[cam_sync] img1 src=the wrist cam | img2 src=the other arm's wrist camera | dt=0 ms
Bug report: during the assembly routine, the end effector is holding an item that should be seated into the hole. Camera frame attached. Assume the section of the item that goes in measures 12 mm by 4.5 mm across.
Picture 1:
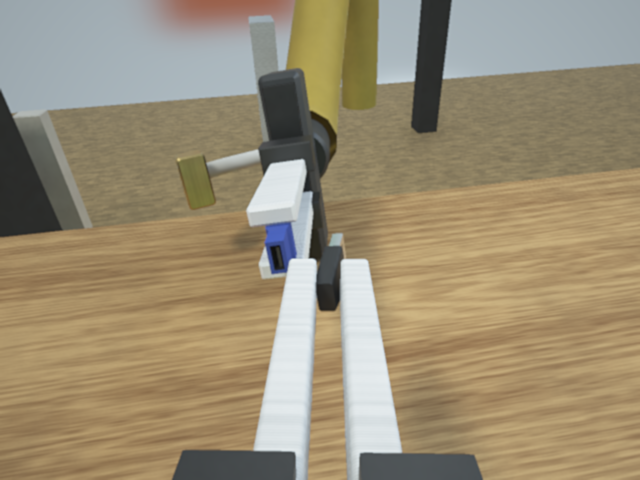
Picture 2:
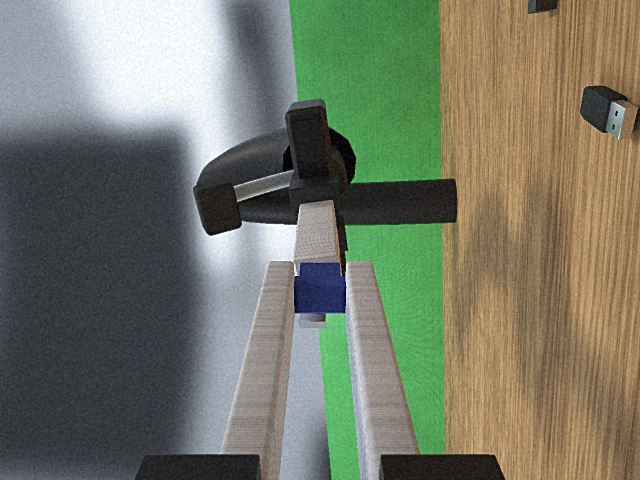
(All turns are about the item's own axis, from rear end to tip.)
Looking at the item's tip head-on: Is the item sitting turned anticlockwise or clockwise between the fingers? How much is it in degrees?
clockwise, 8 degrees
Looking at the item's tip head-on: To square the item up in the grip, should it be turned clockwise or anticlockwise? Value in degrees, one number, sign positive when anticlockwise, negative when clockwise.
8
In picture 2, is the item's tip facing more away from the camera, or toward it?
toward
